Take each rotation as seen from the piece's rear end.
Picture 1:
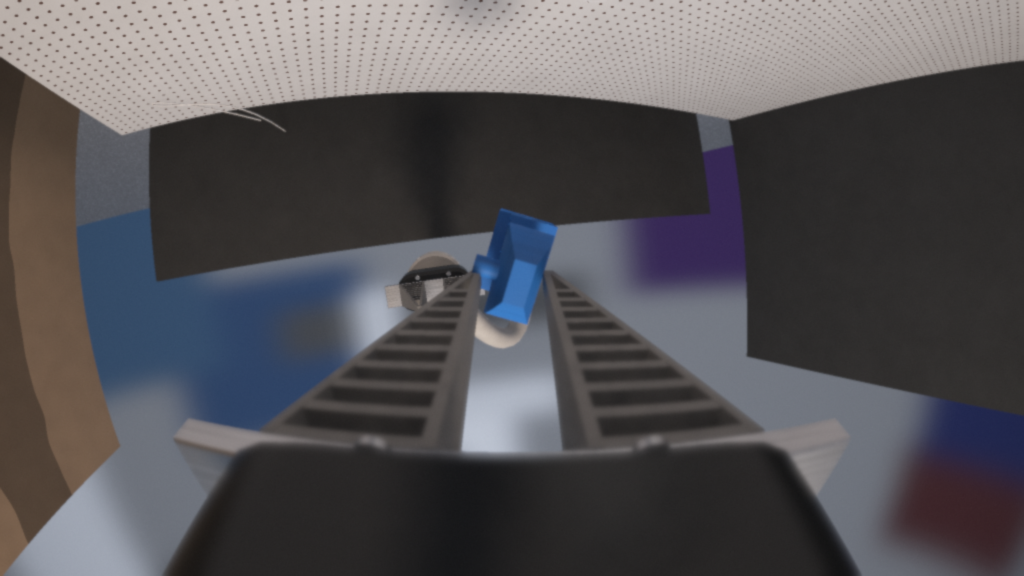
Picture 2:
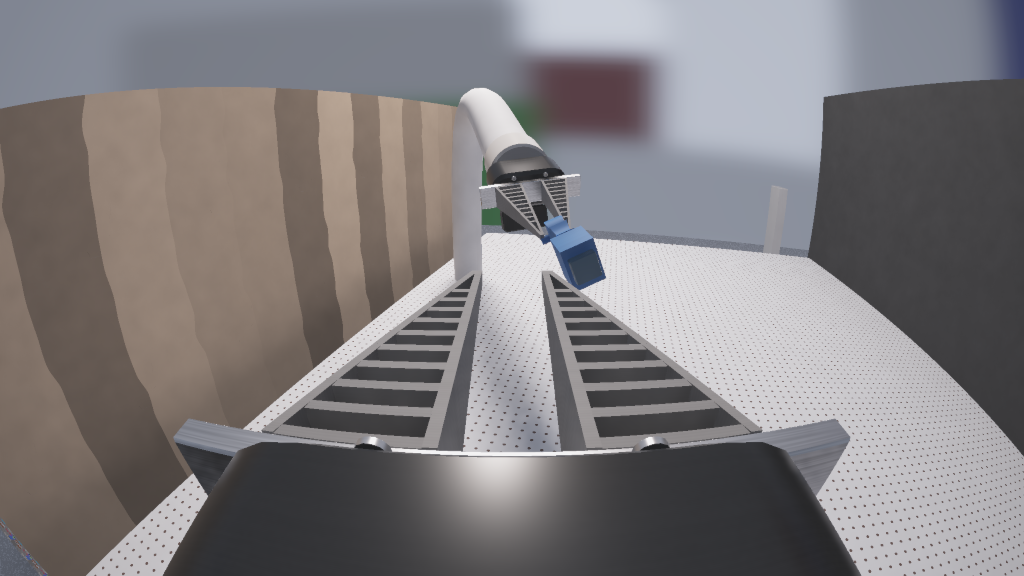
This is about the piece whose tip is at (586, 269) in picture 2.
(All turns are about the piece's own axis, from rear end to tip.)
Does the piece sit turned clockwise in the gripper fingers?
yes

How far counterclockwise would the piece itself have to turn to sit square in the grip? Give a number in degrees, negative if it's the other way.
16.4
